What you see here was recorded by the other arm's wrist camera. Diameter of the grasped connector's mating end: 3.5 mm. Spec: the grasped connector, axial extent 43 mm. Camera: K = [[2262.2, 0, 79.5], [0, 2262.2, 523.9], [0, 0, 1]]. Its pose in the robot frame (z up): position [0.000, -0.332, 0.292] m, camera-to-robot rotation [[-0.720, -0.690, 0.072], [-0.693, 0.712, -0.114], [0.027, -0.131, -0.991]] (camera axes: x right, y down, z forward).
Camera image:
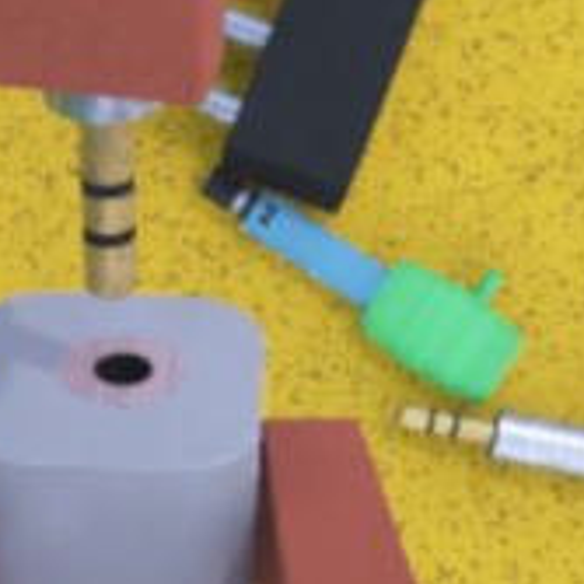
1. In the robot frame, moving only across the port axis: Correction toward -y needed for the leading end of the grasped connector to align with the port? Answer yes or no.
yes
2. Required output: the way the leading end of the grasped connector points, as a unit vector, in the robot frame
[-0.54, 0.48, -0.70]
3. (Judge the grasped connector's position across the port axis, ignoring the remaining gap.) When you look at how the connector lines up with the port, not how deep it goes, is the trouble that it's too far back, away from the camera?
No
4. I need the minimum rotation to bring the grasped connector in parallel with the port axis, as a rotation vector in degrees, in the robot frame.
[0, -2, -1]
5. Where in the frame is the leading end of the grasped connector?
[111, 290]
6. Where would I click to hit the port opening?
[123, 369]
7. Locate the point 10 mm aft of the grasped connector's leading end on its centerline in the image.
[106, 153]
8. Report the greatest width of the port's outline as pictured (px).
60
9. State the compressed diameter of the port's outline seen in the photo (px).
34
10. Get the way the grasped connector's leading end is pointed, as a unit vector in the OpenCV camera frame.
[0.04, 0.80, 0.60]
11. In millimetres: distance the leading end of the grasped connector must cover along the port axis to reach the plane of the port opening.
7.0 mm
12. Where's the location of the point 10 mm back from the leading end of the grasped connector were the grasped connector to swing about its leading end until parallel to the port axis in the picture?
[110, 155]
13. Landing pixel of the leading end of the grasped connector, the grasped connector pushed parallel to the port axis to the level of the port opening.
[111, 379]
